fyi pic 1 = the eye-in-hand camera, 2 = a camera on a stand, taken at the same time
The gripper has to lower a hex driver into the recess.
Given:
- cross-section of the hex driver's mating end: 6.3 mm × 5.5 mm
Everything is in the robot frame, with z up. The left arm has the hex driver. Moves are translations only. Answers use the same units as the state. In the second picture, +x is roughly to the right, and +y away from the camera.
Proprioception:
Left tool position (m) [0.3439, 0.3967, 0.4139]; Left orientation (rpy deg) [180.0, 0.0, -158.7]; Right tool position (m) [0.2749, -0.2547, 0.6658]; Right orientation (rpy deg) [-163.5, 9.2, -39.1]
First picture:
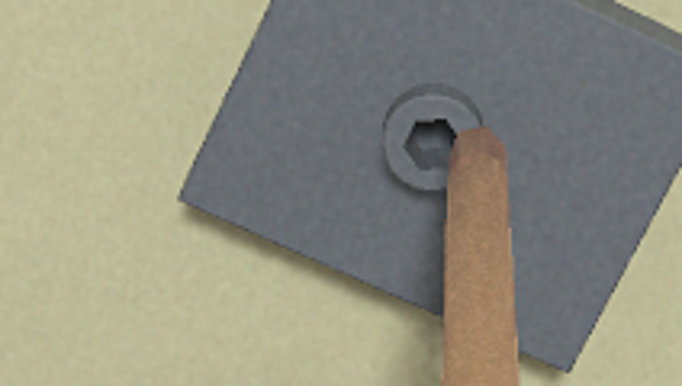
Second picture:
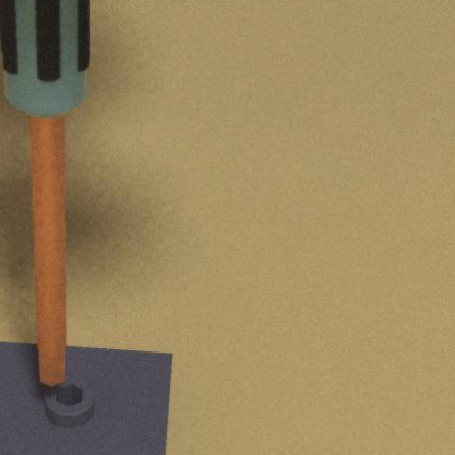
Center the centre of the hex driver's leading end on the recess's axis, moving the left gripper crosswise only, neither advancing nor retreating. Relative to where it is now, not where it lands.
[0.0036, 0.0047, 0.0000]

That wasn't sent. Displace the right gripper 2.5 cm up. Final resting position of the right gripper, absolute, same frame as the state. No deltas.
[0.2749, -0.2547, 0.6908]
